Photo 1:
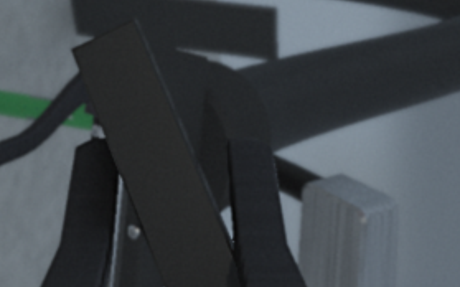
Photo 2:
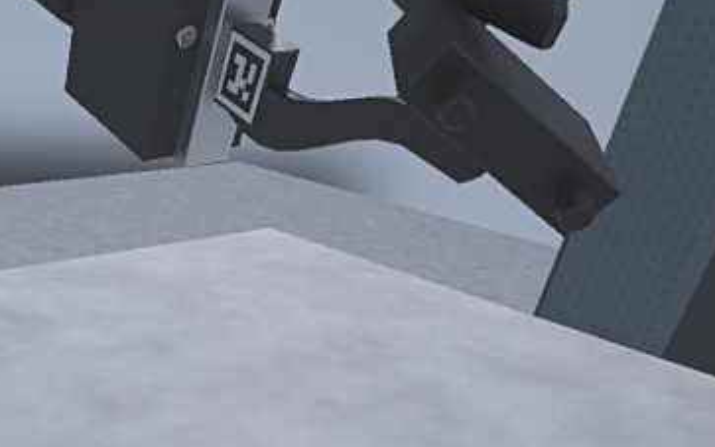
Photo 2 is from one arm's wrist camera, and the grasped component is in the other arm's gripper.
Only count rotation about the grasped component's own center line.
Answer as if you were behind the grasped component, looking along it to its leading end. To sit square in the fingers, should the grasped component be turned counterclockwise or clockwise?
Clockwise

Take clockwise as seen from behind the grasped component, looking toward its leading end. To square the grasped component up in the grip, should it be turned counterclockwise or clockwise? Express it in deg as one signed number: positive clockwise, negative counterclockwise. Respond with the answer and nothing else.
+25
